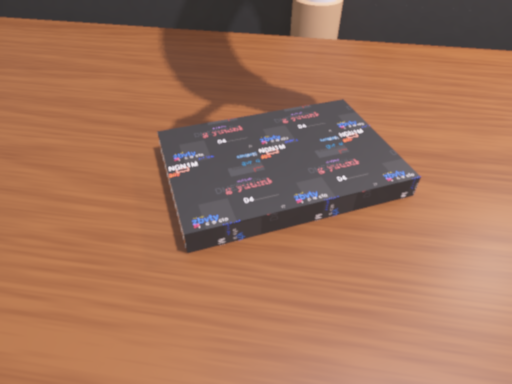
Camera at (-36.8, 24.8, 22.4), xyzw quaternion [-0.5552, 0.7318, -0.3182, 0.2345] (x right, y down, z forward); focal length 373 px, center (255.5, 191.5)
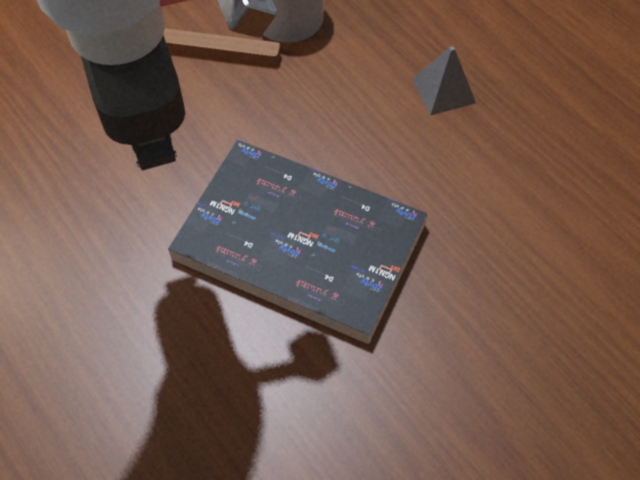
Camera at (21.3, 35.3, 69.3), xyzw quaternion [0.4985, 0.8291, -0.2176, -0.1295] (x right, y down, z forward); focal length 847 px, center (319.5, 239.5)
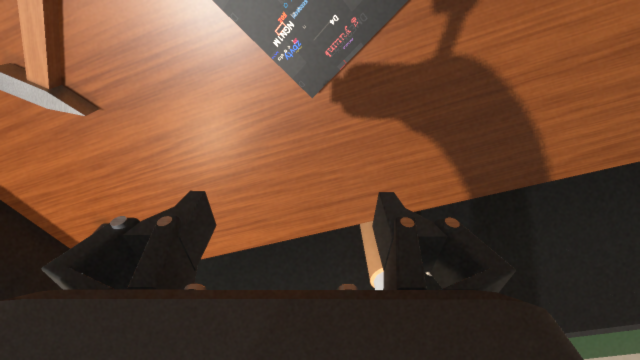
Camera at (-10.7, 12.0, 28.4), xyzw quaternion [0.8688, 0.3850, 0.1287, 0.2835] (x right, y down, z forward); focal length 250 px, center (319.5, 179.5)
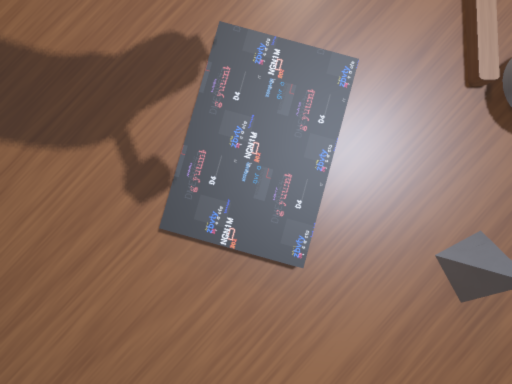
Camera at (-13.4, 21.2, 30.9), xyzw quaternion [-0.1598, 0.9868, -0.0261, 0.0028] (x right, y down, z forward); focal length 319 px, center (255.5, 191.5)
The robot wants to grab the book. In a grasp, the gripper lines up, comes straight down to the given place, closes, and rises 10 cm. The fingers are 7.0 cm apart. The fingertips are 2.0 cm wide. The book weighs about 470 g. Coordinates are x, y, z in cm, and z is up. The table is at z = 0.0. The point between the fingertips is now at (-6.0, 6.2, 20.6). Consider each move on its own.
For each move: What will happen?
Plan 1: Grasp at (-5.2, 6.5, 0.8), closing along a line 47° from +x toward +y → It slips out as the fingers close.
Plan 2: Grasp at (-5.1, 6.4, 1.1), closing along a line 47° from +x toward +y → It slips out as the fingers close.
